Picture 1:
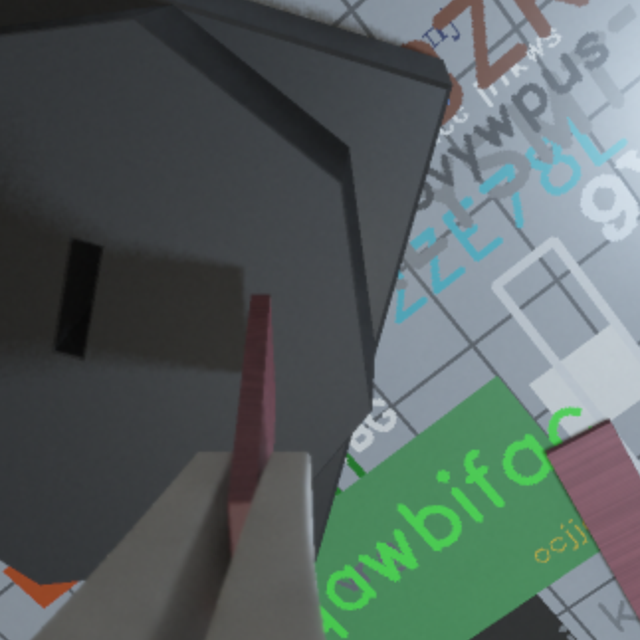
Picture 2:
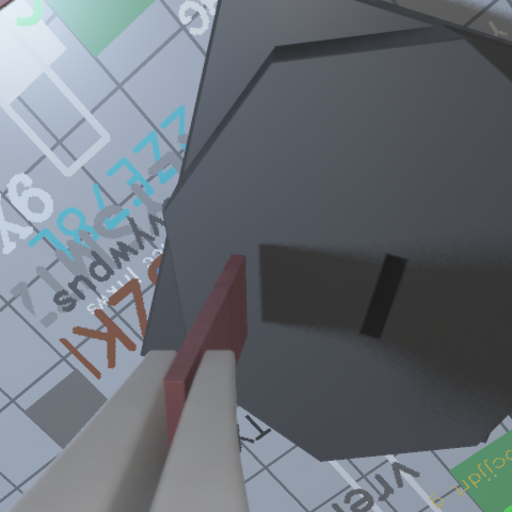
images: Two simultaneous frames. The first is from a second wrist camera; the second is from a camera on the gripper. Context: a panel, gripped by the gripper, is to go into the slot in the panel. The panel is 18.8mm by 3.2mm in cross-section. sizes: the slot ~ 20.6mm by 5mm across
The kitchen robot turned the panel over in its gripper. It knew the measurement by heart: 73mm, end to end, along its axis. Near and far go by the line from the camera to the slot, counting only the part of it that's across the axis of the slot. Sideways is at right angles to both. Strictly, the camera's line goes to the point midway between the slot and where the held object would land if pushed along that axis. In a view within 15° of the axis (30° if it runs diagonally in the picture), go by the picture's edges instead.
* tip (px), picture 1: (263, 348)
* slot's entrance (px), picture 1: (77, 300)
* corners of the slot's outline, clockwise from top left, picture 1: (71, 239), (101, 247), (82, 358), (54, 351)
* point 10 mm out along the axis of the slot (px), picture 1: (62, 317)
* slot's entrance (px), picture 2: (383, 298)
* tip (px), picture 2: (239, 295)
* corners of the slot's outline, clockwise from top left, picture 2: (387, 254), (407, 260), (380, 339), (360, 334)
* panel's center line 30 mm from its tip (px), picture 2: (219, 341)
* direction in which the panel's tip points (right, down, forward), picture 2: [0.07, -0.42, 0.91]
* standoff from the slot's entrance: 11.7 mm
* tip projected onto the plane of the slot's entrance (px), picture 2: (242, 278)
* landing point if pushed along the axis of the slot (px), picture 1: (270, 327)
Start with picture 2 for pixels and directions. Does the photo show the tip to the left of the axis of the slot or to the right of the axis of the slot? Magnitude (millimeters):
left, 33.2 mm
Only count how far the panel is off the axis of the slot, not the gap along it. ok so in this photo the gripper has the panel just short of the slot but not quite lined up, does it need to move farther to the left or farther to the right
farther to the right
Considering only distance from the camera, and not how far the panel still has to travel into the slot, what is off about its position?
It is too close to the camera
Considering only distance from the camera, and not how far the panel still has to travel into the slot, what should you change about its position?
Move it farther from the camera
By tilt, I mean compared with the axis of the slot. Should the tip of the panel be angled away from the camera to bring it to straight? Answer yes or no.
no
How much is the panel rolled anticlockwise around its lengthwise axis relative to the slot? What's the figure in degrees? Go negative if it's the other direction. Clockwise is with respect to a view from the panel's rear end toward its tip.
16
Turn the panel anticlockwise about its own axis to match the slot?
no
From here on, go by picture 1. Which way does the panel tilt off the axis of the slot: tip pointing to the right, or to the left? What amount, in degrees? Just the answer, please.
left, 5 degrees
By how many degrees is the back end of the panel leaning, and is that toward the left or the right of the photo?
5°, toward the right.
